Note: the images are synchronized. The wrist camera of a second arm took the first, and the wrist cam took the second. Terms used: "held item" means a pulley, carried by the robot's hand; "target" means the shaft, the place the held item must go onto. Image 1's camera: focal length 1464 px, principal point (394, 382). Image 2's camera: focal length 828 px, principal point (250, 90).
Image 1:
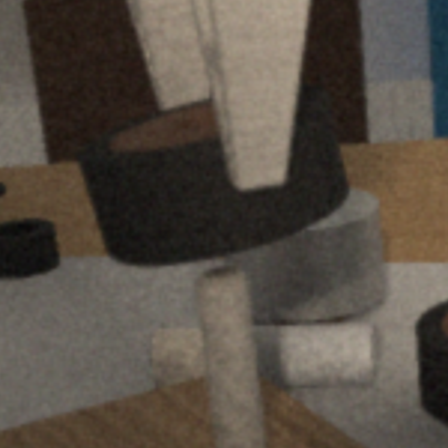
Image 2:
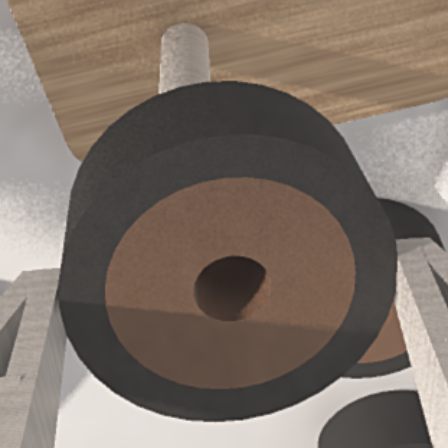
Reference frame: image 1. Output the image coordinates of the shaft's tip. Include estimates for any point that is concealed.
(220, 272)
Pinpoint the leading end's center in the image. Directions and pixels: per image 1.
(229, 222)
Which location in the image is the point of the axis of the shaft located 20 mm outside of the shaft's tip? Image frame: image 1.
(207, 156)
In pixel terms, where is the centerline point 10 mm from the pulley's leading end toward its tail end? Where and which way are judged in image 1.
(213, 166)
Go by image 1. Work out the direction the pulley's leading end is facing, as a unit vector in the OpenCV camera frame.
[0.22, 0.90, 0.37]
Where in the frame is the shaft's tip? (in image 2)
(186, 169)
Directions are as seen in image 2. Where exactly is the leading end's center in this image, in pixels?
(218, 215)
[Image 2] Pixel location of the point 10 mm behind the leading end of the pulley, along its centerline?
(226, 254)
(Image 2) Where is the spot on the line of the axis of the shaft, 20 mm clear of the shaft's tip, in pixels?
(187, 262)
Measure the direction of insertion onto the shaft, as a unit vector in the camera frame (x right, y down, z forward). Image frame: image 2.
[-0.07, -0.51, 0.85]
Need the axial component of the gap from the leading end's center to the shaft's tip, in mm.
7 mm
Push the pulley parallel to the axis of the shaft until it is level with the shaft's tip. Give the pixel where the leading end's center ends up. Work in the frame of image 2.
(216, 185)
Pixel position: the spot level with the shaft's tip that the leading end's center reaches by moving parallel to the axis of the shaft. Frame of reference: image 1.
(233, 262)
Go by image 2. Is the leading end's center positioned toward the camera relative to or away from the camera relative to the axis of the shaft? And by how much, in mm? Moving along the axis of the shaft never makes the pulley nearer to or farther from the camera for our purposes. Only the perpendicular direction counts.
away, 3 mm
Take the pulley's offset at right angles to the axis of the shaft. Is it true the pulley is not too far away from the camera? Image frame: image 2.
No
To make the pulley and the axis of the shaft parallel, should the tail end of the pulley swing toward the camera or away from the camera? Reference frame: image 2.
away
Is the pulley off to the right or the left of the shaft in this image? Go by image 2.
The right
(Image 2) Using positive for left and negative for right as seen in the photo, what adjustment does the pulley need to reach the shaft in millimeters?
+4 mm
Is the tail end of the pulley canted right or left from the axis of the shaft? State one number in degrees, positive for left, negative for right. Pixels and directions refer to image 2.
-3.5
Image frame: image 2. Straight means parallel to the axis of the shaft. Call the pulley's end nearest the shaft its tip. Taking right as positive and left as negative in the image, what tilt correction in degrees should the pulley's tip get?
3.5°
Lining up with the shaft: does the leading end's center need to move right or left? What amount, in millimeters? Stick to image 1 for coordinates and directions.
left, 2 mm
